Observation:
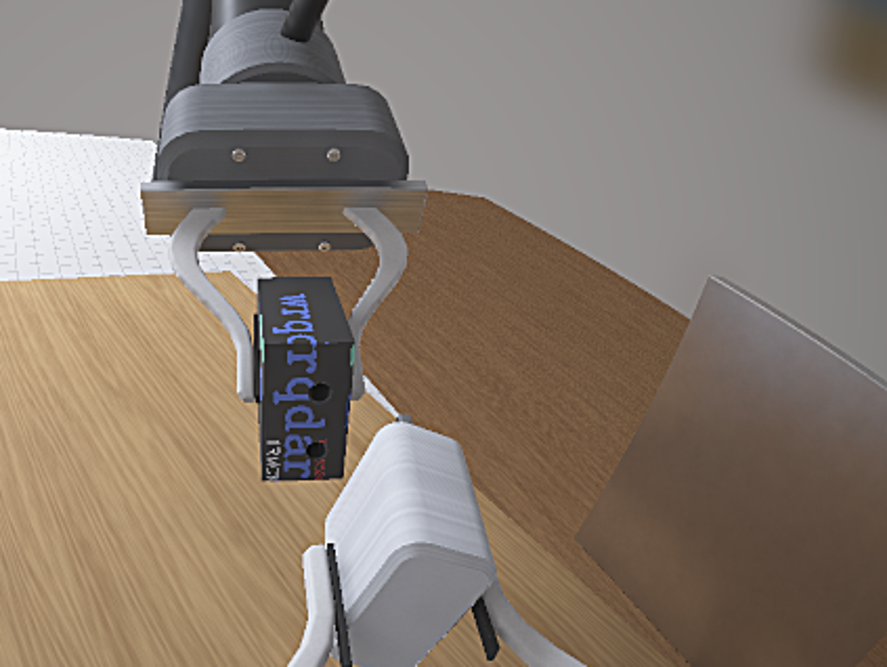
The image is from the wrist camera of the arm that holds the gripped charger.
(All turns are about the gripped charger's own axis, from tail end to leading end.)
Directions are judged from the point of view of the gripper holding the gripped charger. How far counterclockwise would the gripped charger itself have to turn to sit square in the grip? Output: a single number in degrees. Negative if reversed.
21
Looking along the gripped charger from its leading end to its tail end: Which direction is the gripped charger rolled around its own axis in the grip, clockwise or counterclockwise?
Counterclockwise
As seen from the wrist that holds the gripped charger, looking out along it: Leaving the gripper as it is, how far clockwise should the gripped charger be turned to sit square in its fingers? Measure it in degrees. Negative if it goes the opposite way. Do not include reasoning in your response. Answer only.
-21
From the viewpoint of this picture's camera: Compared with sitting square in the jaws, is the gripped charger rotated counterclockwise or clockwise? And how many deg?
Clockwise, 21 degrees
